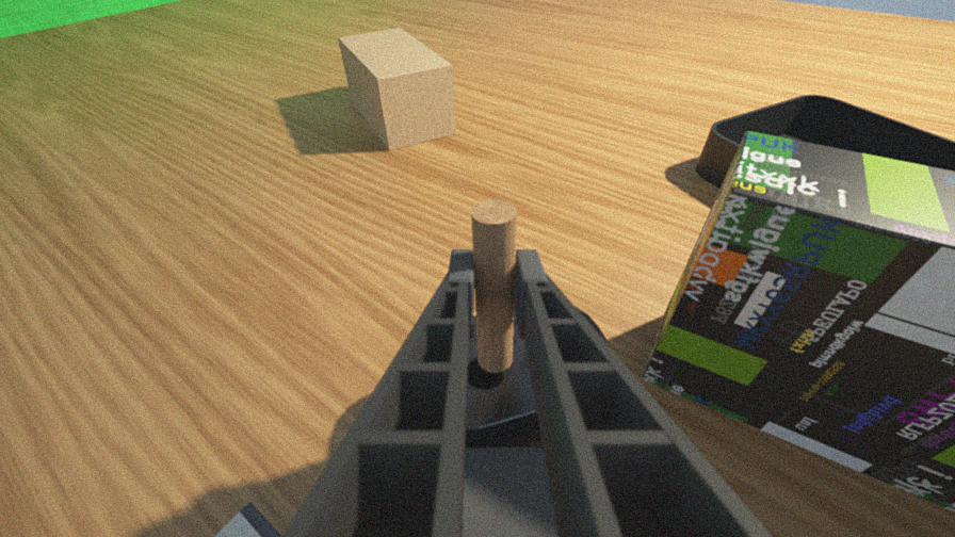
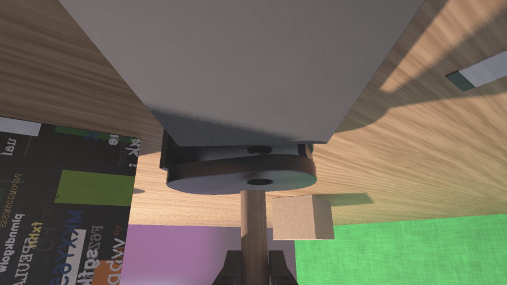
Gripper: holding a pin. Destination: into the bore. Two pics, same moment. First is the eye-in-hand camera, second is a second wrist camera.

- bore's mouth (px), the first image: (485, 372)
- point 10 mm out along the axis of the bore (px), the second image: (260, 204)
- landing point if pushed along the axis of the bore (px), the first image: (494, 364)
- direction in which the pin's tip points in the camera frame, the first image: [0.03, 0.77, 0.63]
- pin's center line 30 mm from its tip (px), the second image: (254, 261)
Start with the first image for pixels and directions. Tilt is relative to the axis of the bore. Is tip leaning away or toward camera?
toward
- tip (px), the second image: (252, 191)
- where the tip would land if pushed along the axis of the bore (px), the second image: (252, 183)
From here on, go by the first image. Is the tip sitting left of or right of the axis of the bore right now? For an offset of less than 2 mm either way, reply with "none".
right
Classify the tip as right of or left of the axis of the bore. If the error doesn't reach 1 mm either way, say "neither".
right
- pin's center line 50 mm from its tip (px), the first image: (494, 237)
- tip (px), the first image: (494, 358)
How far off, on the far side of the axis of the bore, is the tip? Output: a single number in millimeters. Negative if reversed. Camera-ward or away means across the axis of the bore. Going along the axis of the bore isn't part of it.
+3.3
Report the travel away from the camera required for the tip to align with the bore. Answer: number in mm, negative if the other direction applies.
-3.3
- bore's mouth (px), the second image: (260, 182)
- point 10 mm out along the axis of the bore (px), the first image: (484, 355)
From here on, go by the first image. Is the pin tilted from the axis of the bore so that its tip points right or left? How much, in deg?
right, 1.0°
